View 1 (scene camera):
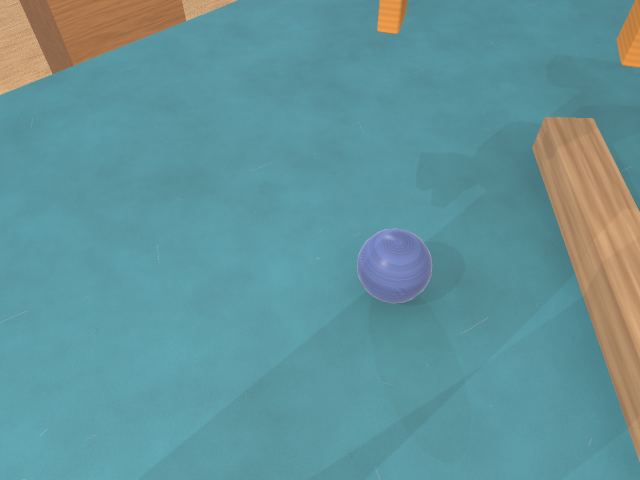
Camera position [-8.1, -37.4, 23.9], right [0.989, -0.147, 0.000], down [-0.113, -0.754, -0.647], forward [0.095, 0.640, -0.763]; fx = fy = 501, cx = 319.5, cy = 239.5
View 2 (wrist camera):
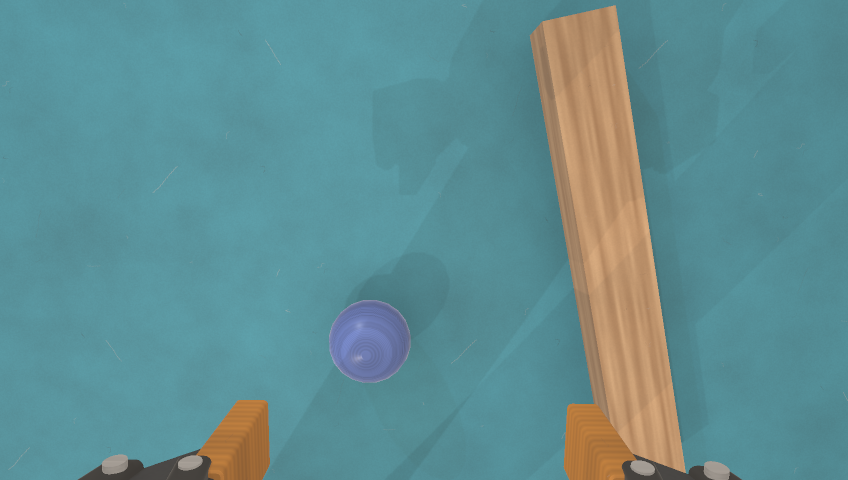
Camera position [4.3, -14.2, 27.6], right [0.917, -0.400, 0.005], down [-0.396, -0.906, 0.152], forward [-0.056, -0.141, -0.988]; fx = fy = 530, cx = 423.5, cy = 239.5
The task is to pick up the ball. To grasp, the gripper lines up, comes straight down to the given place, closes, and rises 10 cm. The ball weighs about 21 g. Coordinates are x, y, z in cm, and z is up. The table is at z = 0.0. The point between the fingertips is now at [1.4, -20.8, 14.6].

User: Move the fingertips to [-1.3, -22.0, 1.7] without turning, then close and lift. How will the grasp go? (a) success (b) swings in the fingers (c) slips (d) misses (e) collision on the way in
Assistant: a
